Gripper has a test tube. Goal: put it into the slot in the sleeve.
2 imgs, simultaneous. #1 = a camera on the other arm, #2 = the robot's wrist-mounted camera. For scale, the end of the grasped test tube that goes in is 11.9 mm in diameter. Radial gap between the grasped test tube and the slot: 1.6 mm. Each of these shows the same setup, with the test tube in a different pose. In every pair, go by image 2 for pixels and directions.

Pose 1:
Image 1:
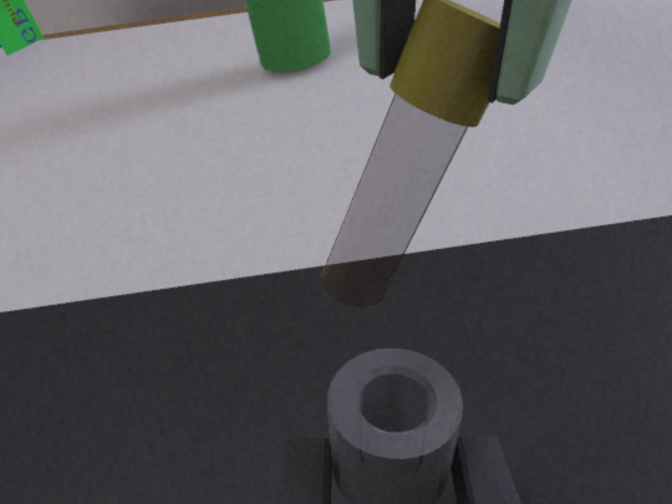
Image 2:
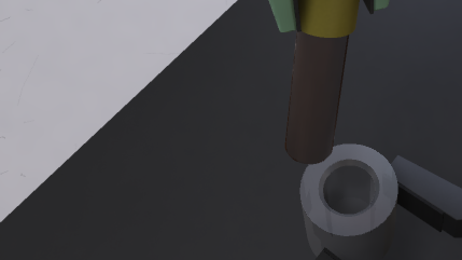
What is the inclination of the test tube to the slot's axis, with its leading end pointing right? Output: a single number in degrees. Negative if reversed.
-11

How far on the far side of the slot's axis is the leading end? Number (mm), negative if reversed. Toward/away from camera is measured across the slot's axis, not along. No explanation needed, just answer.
-2.8

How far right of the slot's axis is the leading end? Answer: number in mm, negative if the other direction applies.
-9.9
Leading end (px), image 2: x=308, y=149

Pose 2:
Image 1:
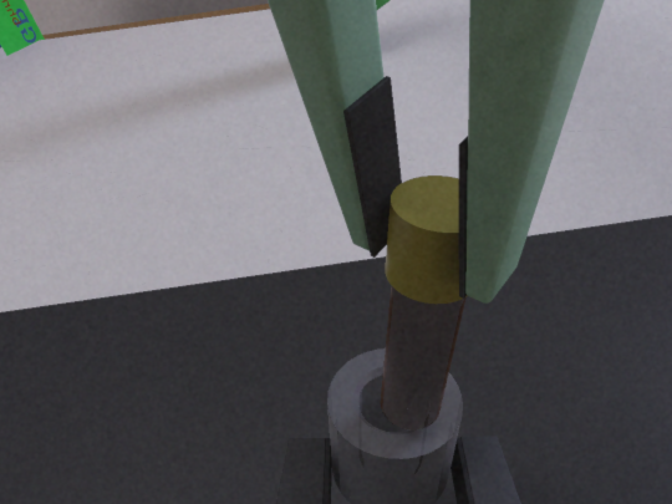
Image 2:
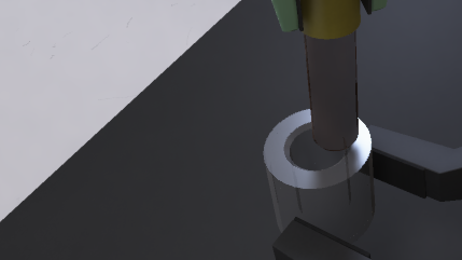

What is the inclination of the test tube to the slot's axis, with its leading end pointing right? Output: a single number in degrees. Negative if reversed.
-2

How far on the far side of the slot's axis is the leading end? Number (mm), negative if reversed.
-0.8

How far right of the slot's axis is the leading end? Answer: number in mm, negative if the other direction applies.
5.0
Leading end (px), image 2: x=335, y=135

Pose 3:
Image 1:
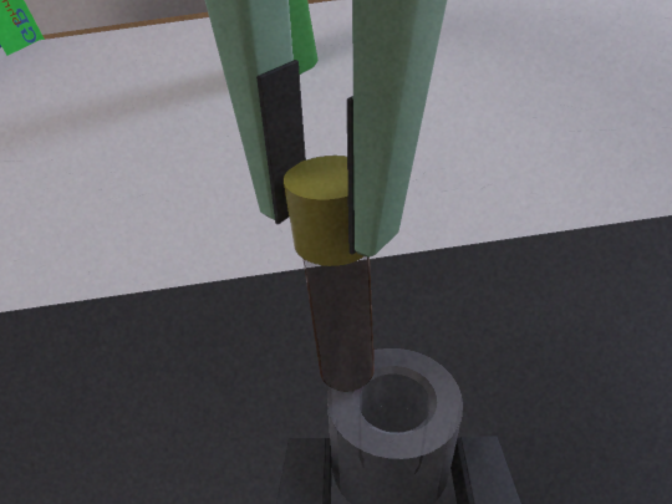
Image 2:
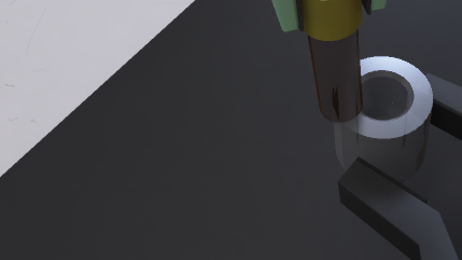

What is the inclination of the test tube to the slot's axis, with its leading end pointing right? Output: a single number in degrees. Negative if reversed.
2

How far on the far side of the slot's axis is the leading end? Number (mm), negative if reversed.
-3.8

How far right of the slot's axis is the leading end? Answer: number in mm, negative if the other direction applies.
-11.5
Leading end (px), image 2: x=341, y=105
